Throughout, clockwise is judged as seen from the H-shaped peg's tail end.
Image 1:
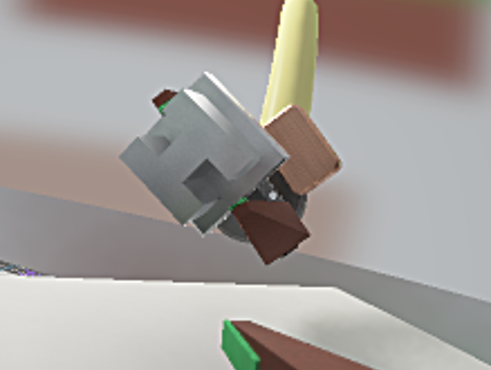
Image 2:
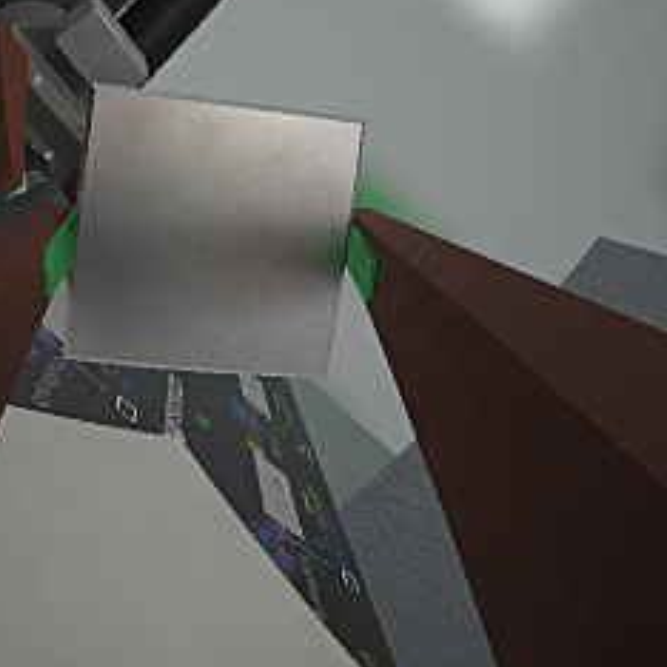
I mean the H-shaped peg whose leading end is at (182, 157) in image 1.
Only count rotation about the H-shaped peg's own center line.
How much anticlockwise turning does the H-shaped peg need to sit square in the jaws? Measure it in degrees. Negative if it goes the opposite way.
6

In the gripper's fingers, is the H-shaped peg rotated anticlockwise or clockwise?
clockwise
